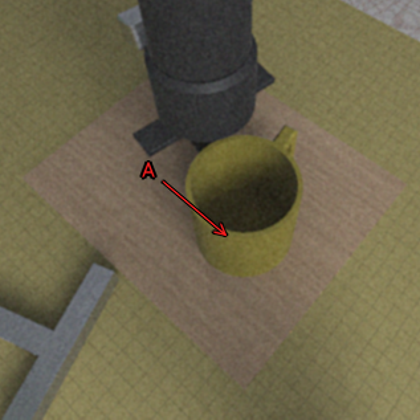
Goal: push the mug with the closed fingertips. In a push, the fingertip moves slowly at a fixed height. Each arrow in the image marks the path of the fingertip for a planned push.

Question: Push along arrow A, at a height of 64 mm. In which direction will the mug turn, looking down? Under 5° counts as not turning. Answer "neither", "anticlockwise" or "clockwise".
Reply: anticlockwise
